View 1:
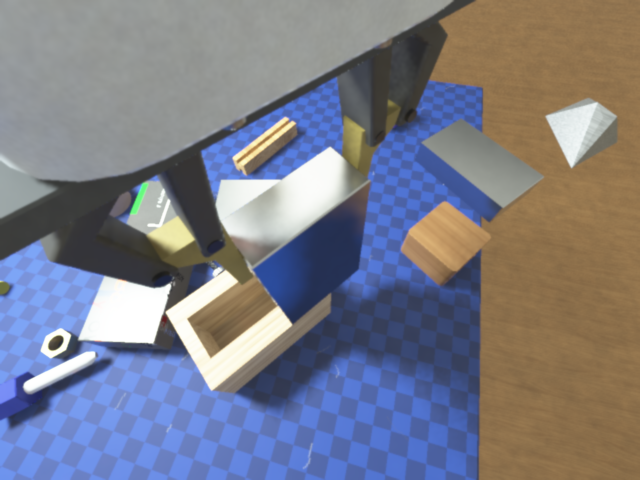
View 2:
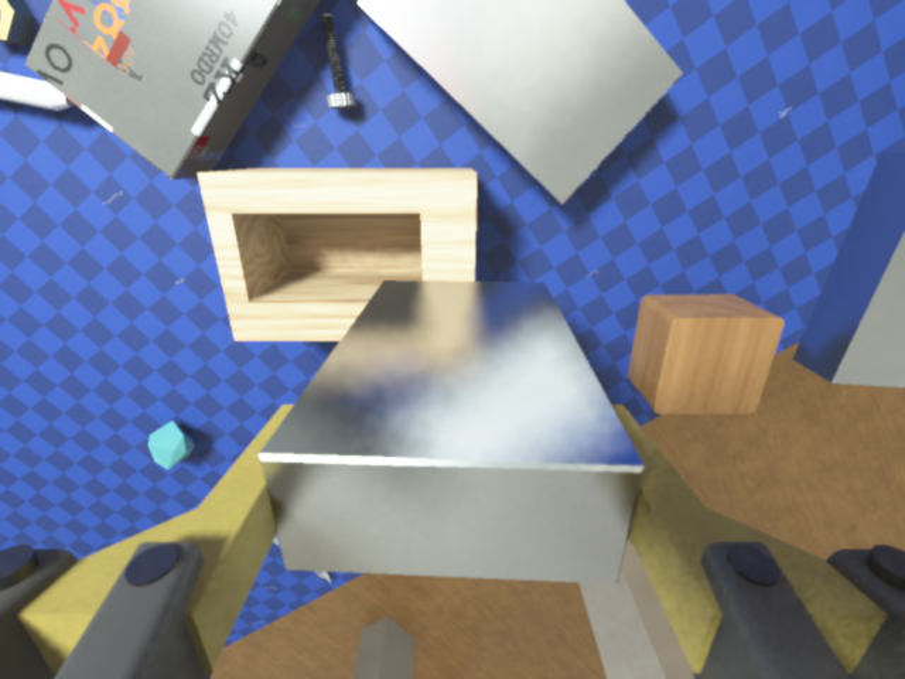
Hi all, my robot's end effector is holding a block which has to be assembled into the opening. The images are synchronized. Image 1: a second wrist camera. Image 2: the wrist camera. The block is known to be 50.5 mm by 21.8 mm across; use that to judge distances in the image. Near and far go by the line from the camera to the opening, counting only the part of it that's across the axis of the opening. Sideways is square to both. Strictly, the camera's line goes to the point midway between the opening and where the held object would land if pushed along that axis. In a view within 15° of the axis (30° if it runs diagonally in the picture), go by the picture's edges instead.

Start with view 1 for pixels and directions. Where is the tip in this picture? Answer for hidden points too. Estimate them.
[314, 283]
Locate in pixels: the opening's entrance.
[241, 305]
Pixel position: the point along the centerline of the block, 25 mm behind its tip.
[311, 267]
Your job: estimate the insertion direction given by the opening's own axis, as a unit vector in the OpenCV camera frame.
[0.03, 0.48, 0.88]
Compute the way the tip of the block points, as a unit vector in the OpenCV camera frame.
[0.06, 0.45, 0.89]
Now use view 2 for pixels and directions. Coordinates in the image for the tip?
[463, 313]
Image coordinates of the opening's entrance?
[331, 259]
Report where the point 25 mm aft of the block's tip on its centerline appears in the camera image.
[460, 344]
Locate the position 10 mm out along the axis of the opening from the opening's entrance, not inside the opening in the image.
[322, 267]
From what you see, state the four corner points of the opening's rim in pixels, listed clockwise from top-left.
[230, 212], [420, 212], [423, 302], [248, 302]
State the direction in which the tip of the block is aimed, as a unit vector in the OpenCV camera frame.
[0.05, -0.40, 0.92]
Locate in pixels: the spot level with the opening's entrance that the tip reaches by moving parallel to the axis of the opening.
[463, 311]
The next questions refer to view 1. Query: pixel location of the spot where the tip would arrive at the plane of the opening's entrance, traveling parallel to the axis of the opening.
[315, 284]
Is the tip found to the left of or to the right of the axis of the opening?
Right
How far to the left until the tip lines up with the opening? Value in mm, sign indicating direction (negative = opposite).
44.1
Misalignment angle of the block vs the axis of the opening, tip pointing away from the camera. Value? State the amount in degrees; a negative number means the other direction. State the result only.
1
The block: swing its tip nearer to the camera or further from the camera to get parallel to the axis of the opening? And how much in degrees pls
Nearer, 1°
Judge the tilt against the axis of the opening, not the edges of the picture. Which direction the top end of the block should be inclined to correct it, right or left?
It should be inclined to the right.
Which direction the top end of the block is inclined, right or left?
It is inclined to the left.
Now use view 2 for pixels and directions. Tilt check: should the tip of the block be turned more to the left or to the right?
left
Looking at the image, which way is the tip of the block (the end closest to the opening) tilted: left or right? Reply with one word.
right
